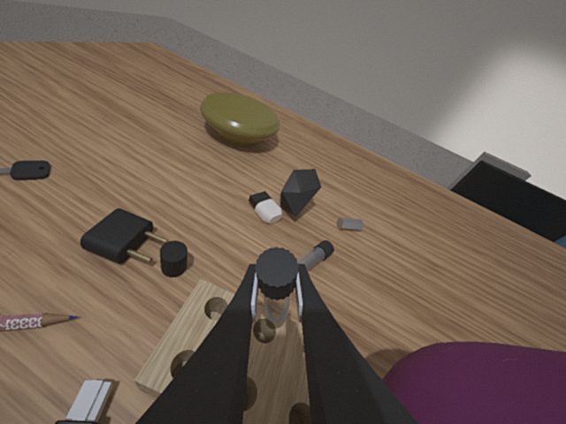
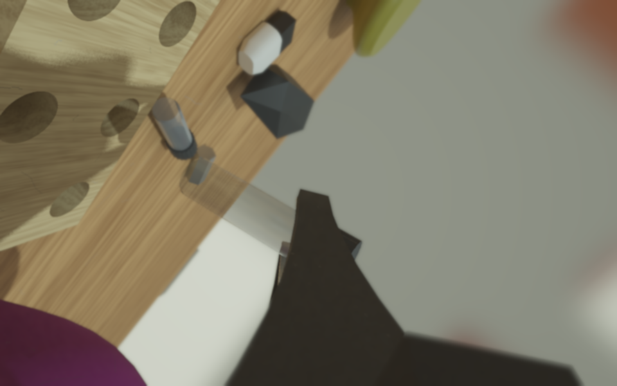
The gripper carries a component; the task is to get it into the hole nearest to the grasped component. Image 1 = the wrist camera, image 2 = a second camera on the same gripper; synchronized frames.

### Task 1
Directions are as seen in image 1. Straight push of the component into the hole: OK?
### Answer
Not yet. Swing the component's tail end 16° right and 7° toward the top of the picture, pivoting on its tip. Then guide it straight in.
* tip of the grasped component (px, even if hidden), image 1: (276, 310)
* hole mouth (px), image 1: (264, 330)
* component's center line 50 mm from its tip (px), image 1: (276, 268)
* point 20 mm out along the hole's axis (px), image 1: (273, 317)
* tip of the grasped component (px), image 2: (193, 175)
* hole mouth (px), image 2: (120, 118)
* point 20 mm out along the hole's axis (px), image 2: (172, 161)
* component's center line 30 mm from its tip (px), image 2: (277, 225)
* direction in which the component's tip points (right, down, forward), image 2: [-0.84, -0.46, 0.28]
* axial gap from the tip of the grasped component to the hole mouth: 27 mm
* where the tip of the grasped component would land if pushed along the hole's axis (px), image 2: (122, 116)
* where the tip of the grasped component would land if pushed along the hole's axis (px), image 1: (263, 329)
